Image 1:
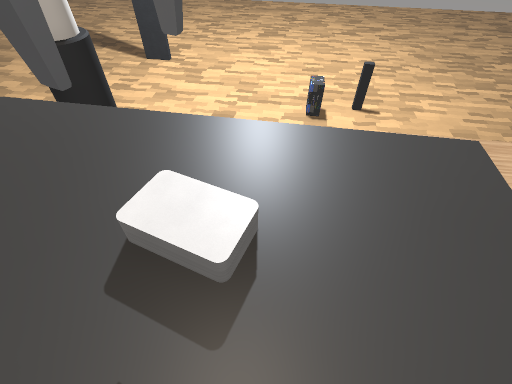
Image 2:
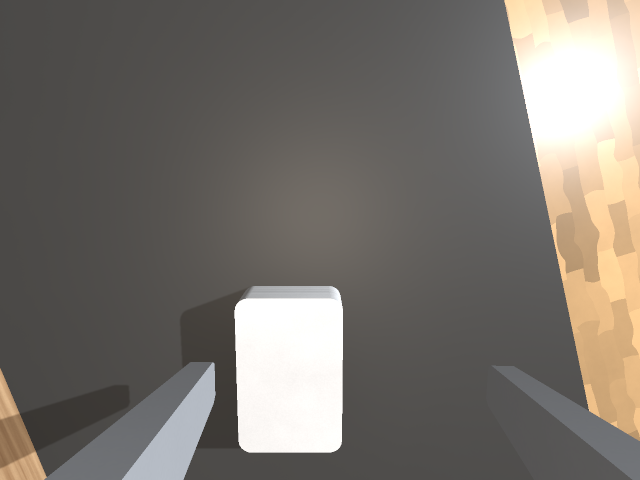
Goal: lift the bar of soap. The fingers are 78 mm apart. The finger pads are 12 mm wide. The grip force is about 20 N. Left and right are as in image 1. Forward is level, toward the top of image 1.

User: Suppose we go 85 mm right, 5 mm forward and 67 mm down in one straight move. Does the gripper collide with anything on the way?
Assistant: No
